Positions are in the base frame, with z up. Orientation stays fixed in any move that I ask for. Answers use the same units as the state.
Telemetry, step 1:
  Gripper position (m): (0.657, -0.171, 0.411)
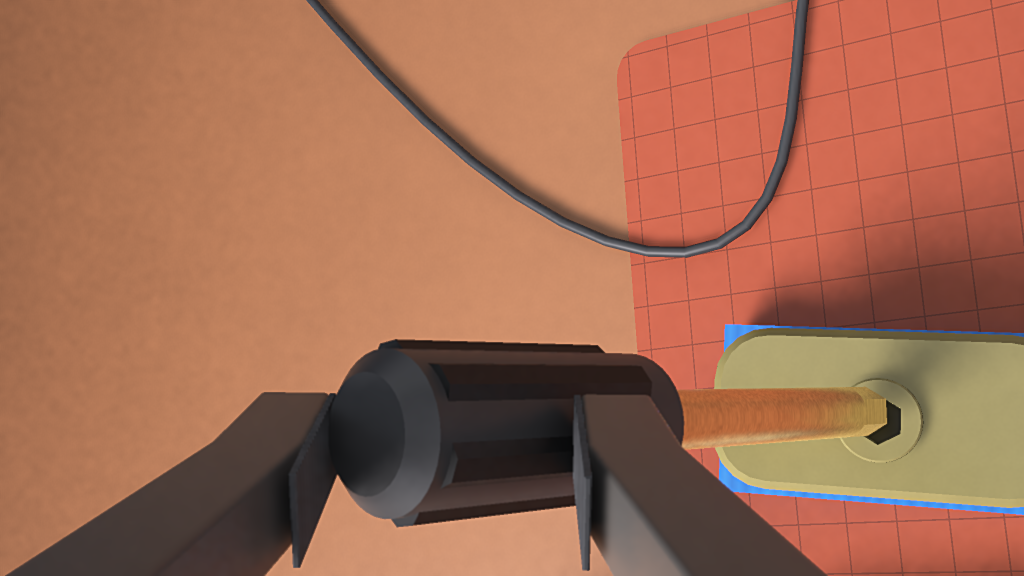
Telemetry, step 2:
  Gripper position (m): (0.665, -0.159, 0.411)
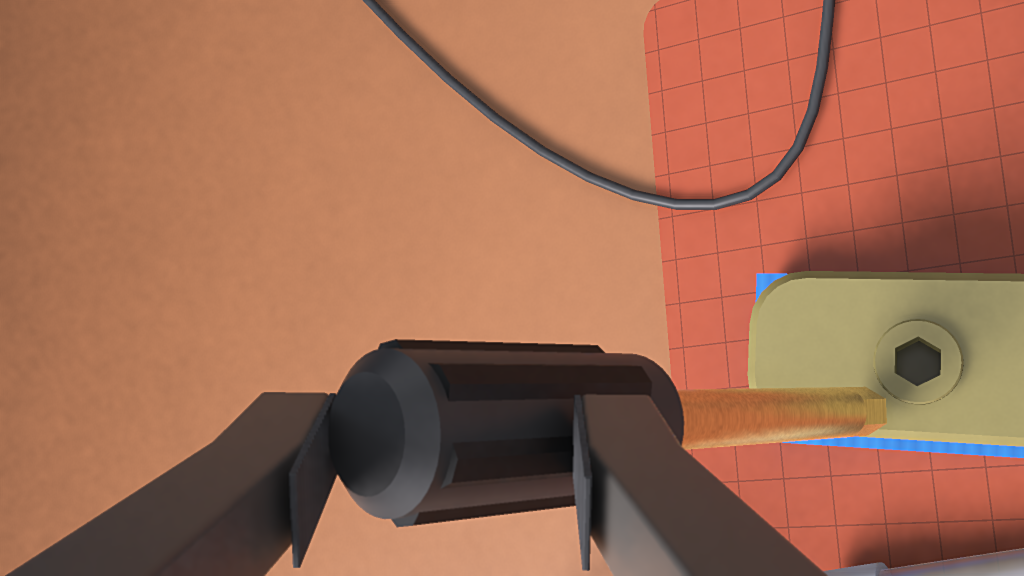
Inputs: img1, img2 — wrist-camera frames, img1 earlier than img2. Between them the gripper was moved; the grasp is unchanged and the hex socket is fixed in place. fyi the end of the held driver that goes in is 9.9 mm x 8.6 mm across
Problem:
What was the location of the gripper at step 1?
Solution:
(0.657, -0.171, 0.411)
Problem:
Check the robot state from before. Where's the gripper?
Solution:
(0.665, -0.159, 0.411)
